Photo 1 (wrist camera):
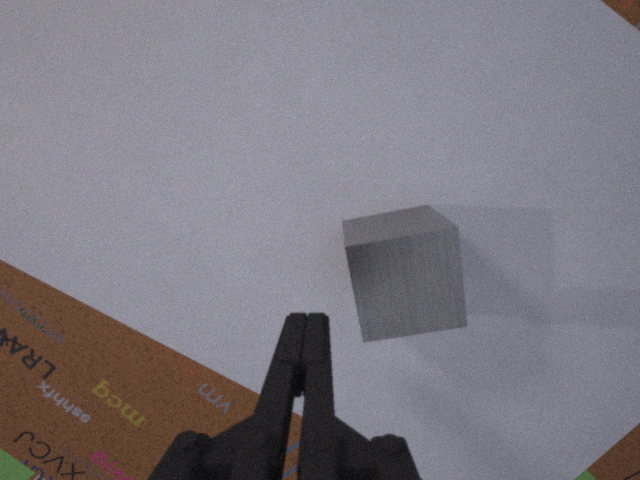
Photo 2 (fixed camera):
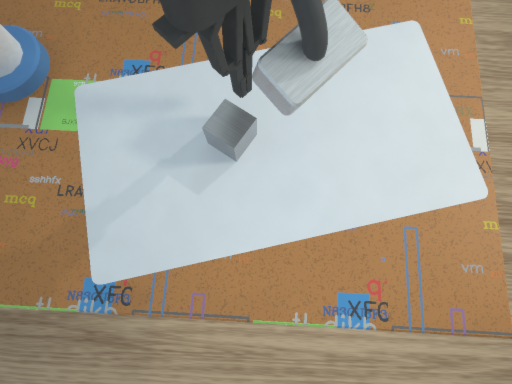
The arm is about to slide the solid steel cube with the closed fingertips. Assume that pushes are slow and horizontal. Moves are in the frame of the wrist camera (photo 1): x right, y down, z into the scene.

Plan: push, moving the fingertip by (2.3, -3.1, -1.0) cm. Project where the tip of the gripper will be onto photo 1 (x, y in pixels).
(371, 249)

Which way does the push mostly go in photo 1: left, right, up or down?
up

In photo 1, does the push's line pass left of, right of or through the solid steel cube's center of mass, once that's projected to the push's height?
Left of it

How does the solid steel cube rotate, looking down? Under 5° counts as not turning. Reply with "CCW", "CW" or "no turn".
CW
